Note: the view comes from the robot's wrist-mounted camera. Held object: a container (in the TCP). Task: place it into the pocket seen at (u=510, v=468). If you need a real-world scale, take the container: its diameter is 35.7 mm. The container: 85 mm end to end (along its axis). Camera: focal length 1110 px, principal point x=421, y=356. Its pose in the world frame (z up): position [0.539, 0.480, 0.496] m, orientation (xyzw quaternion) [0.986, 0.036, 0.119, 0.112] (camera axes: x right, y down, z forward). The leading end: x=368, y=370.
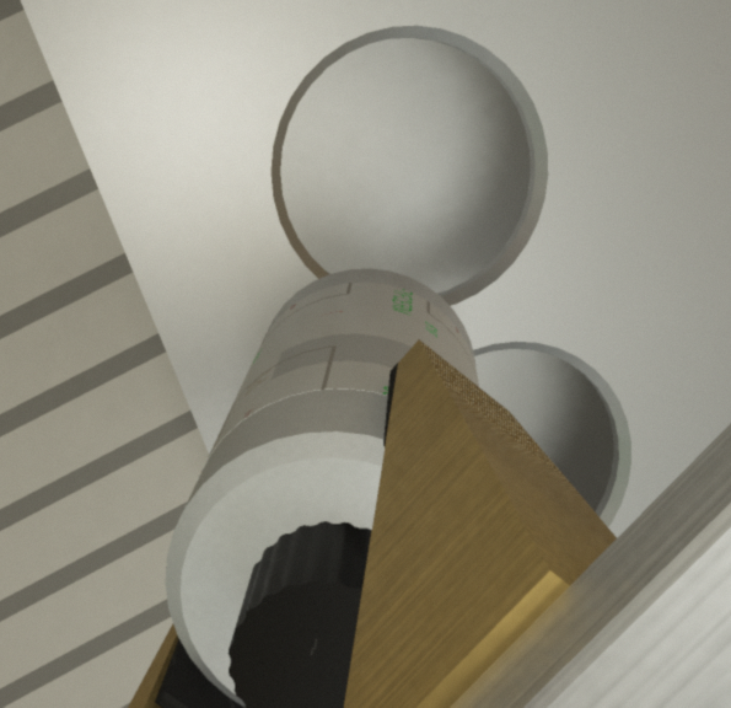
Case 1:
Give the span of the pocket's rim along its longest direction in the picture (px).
241

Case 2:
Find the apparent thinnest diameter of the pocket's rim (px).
217

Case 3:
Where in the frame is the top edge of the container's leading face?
x=366, y=277

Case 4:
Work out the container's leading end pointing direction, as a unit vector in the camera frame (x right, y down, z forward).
[0.00, -0.31, 0.95]

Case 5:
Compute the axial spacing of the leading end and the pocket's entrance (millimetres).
9.3

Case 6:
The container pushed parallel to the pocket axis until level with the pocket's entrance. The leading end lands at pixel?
x=358, y=357

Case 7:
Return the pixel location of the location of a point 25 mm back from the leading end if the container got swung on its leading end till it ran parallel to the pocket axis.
x=399, y=411

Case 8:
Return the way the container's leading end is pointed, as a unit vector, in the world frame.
[0.22, 0.10, -0.97]

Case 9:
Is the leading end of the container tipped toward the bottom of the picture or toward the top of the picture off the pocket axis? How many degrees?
5° up

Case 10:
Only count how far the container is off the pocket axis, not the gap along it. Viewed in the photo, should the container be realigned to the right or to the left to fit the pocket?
Right

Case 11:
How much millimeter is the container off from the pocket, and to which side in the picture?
28.1 mm to the left

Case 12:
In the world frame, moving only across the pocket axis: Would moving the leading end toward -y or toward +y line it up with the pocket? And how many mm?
19.8 mm -y

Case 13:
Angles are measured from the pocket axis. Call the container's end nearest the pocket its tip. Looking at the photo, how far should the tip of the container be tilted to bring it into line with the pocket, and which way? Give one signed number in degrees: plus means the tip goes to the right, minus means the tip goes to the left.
-13°

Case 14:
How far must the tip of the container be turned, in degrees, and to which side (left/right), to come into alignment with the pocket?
13 degrees, left

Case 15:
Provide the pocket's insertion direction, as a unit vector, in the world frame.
[0.00, 0.00, -1.00]

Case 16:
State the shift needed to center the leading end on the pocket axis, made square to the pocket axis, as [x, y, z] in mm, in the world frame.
[30.2, -19.8, 0.0]

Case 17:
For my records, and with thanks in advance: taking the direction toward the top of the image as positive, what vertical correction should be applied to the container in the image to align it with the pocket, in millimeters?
-22.7 mm
